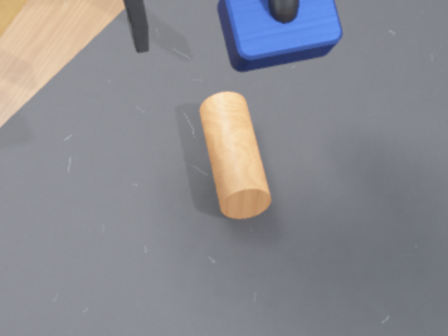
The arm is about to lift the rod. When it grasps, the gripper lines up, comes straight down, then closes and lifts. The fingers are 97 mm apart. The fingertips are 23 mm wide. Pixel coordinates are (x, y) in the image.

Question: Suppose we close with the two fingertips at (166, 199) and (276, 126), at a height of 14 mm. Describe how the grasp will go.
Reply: It's held firmly, and lifts cleanly.
